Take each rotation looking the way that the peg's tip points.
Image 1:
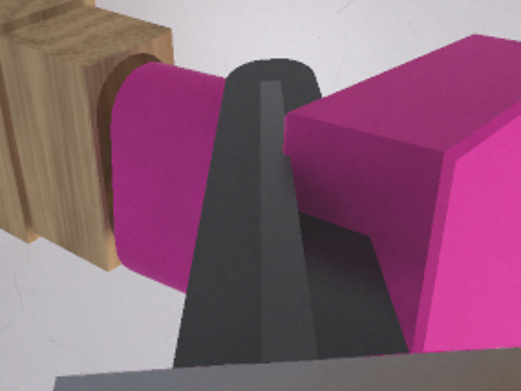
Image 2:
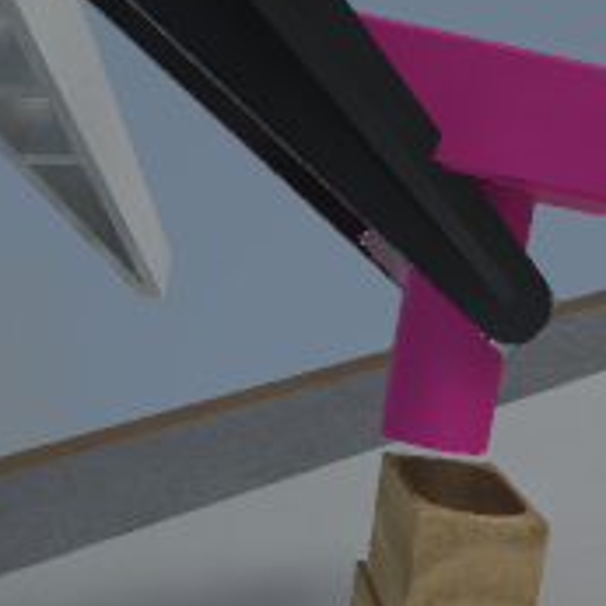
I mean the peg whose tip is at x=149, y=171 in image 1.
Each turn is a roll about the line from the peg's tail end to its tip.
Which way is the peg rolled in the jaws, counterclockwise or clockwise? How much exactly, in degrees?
15° clockwise
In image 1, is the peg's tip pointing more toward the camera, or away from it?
away
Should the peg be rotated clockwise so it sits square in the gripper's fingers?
no
